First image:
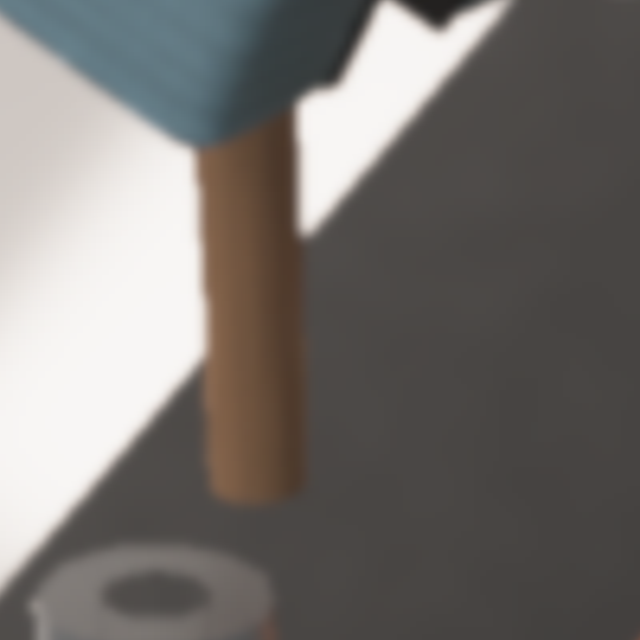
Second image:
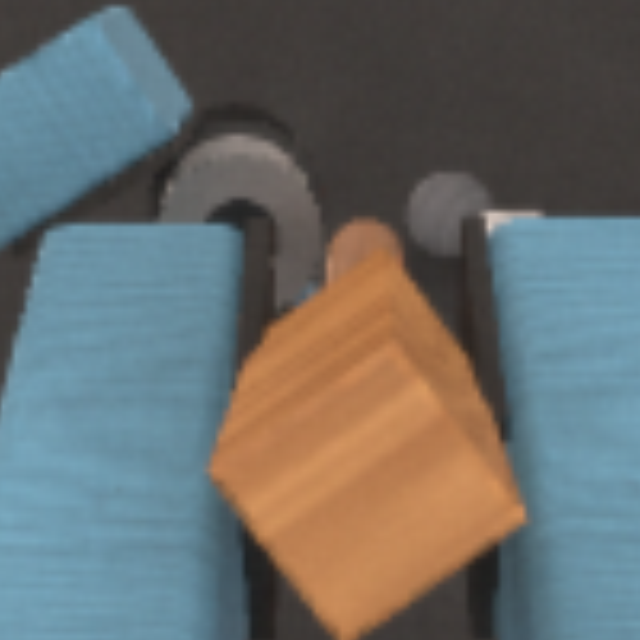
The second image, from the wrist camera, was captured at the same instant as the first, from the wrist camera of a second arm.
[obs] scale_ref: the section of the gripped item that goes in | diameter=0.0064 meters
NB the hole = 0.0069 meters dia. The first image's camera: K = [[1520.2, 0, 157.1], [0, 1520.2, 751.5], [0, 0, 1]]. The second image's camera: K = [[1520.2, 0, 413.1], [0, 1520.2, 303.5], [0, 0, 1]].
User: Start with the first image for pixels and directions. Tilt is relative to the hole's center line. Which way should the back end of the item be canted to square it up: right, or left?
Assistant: It should be canted right.
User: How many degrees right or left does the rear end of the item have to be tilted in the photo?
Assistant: 4° right.
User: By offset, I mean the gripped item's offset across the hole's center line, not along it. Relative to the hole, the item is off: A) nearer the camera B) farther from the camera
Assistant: B
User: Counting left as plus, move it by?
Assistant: 6.5 mm
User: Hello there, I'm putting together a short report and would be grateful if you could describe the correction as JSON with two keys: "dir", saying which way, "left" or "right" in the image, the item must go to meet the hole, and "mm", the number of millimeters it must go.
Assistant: {"dir": "left", "mm": 6.5}
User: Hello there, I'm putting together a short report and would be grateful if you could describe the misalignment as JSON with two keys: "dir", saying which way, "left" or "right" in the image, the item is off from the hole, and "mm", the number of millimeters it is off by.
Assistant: {"dir": "right", "mm": 6.5}
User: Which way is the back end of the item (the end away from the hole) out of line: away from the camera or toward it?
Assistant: Toward it
